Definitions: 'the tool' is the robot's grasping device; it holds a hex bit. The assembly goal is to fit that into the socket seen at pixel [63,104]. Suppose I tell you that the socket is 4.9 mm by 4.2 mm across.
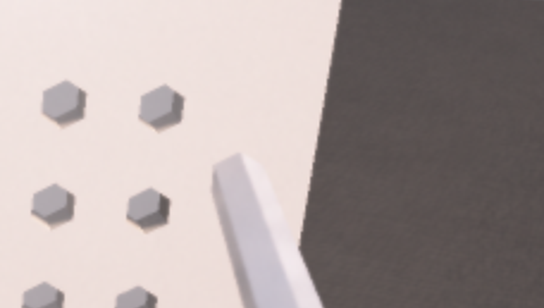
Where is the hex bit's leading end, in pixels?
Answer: (236, 178)
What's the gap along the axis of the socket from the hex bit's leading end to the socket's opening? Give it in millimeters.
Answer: Unclear from nearly end-on: roughly 27 to 44 mm. A side view would help.
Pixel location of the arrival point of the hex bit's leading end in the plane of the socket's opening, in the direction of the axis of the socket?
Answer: (148, 82)
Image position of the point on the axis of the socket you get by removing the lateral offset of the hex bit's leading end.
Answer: (128, 205)
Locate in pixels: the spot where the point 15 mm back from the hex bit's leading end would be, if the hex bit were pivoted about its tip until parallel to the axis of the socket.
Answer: (288, 234)
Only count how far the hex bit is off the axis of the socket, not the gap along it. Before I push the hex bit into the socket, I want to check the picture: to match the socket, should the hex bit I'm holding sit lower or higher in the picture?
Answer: lower
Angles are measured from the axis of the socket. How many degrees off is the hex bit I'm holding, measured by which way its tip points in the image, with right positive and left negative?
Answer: 8°
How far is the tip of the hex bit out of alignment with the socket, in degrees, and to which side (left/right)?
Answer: 8 degrees, right
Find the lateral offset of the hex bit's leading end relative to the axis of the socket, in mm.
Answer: 8.4
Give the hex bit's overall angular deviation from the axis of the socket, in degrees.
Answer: 8
